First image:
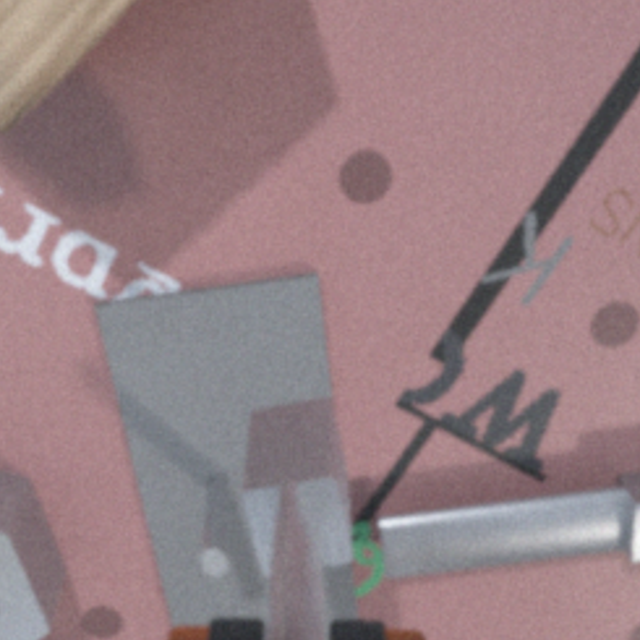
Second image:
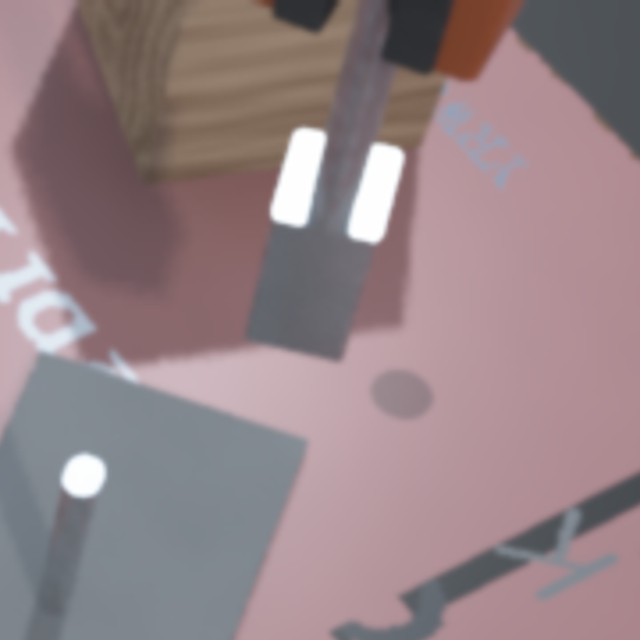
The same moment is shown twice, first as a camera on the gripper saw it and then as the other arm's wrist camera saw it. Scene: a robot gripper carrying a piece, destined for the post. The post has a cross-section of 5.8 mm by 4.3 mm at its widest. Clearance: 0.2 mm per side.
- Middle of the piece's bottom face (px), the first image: (299, 442)
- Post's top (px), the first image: (214, 562)
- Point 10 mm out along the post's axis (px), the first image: (211, 597)
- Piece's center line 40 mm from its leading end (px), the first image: (297, 620)
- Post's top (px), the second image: (83, 476)
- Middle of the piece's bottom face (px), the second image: (303, 310)
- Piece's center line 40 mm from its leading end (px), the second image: (369, 64)
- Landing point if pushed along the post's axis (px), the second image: (284, 365)
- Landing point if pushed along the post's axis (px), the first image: (297, 411)
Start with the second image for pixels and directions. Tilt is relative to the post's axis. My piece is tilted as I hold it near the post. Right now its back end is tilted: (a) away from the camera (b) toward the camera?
b
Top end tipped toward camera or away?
toward
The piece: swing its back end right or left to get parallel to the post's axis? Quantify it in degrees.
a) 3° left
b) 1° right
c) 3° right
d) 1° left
c
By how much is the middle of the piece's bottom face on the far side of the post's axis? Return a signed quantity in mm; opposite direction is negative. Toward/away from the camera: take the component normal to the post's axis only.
24.8
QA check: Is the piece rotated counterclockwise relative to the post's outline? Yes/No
Yes
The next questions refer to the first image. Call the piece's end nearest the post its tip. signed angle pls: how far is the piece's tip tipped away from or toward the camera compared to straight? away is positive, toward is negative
-2°
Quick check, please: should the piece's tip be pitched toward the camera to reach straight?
No
